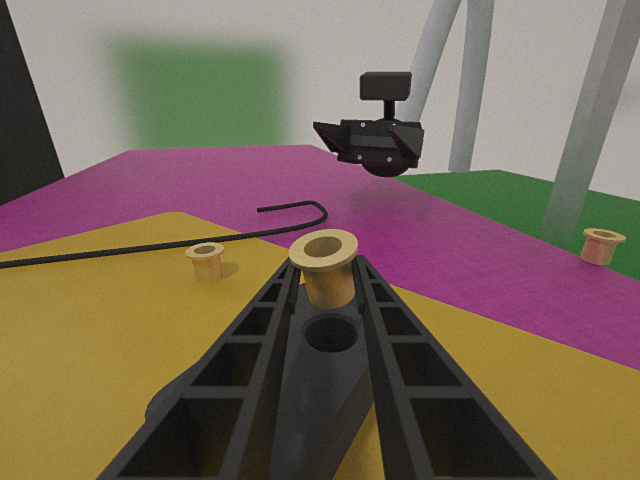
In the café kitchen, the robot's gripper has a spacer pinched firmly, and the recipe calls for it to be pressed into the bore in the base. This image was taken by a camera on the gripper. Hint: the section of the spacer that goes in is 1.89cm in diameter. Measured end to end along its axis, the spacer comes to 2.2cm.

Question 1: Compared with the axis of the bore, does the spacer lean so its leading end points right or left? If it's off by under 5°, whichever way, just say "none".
right

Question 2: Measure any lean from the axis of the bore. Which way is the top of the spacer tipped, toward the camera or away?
toward

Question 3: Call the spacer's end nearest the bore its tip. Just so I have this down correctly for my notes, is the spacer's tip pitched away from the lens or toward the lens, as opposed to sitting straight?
Away

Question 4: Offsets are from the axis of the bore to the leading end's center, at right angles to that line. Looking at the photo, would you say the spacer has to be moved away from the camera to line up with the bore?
No

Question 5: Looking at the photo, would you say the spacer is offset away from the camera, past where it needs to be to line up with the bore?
Yes

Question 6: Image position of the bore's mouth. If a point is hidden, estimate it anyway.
[331, 330]

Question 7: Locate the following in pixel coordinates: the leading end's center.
[331, 292]

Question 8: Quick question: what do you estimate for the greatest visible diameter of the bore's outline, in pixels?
54

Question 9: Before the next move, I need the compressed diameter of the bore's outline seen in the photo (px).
34

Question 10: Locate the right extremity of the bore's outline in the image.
[358, 331]

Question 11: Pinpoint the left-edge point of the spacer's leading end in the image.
[308, 295]

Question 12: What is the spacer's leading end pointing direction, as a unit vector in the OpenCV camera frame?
[0.16, 0.84, 0.53]

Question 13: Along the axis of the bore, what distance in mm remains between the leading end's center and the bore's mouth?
15.5 mm

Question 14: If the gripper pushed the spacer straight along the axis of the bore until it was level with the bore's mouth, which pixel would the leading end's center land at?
[331, 323]

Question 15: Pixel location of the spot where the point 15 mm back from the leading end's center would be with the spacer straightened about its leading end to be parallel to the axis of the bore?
[332, 259]
